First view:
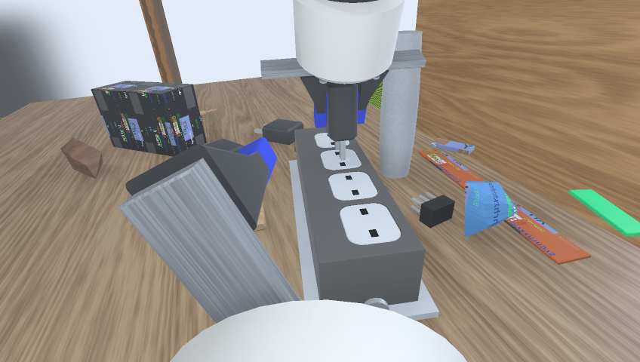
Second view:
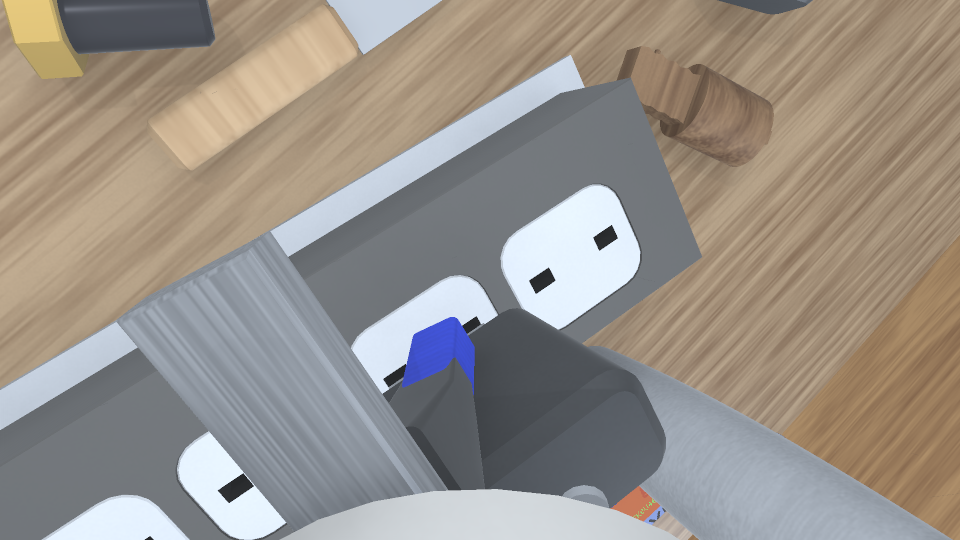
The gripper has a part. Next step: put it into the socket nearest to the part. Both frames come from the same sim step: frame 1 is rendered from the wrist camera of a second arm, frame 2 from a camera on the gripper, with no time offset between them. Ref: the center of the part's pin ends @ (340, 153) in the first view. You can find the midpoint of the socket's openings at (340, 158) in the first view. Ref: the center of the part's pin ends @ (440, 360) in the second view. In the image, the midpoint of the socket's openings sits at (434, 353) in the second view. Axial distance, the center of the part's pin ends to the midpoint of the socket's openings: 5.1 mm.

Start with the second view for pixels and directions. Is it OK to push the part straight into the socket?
Yes. It's lined up and straight, so guide it straight in.
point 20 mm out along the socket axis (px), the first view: (339, 136)
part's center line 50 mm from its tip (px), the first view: (338, 94)
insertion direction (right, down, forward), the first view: [0.05, 0.87, 0.48]
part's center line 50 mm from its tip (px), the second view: (521, 456)
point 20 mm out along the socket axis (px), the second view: (458, 381)
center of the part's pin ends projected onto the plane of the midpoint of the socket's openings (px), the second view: (434, 353)
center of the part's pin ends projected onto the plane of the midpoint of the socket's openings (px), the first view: (340, 158)
